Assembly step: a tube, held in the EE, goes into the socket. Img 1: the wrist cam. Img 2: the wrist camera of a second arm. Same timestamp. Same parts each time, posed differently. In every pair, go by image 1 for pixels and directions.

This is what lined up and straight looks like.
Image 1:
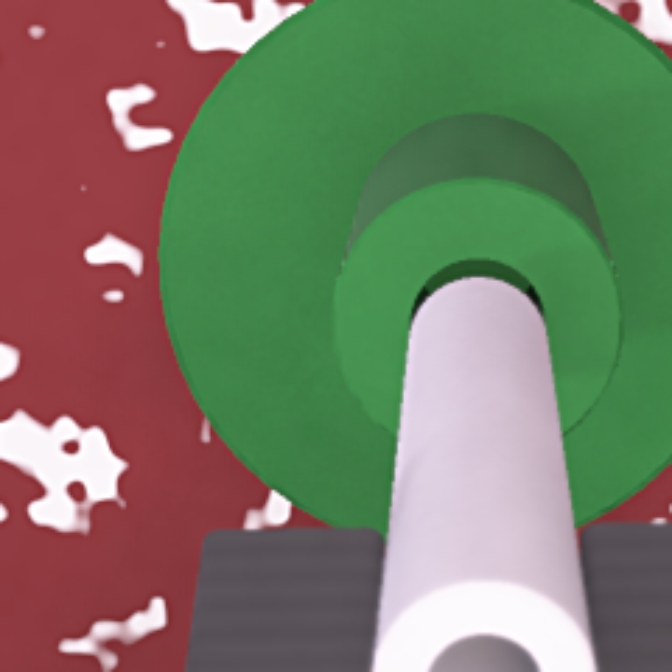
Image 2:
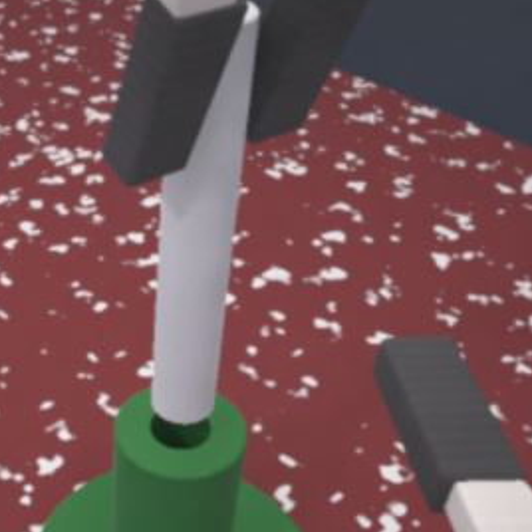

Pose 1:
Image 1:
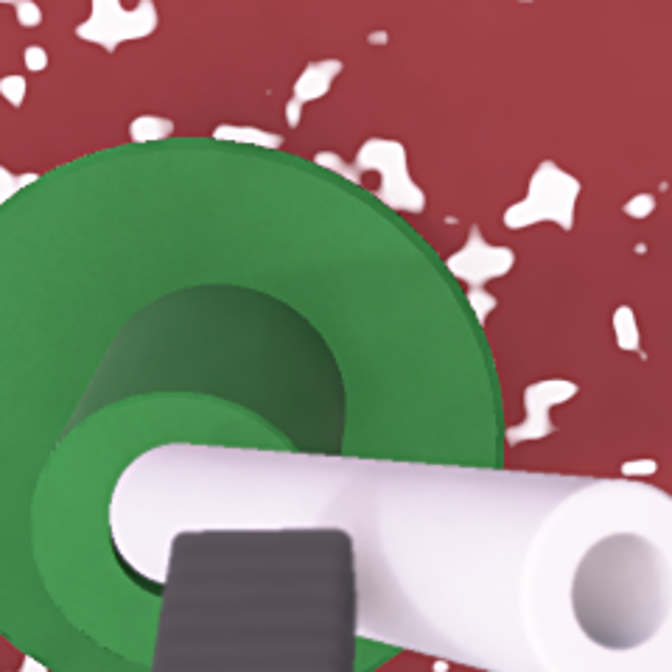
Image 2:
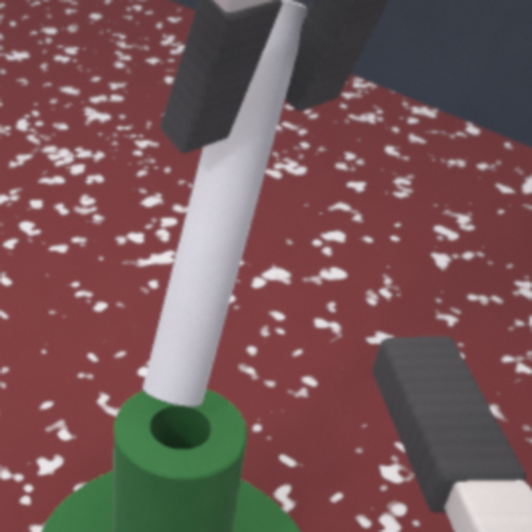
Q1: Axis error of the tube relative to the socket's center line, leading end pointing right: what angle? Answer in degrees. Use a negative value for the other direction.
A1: -19
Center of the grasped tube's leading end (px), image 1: (179, 514)

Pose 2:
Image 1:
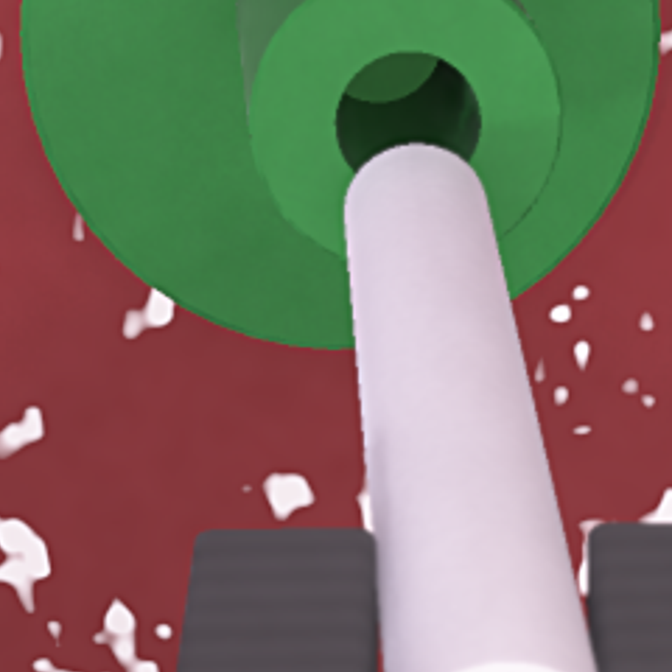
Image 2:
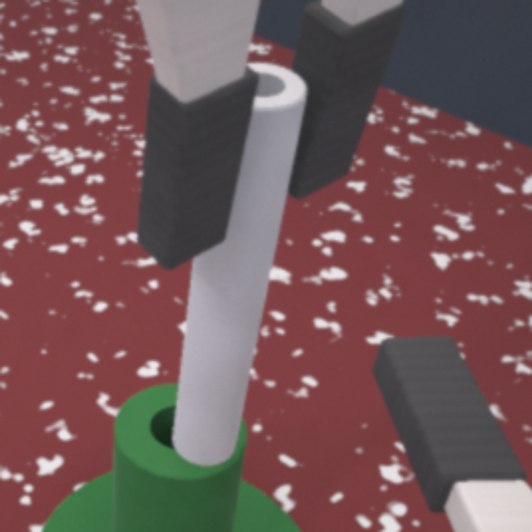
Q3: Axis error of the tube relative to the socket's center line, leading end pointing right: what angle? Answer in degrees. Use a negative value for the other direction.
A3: 4
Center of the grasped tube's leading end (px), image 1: (415, 212)
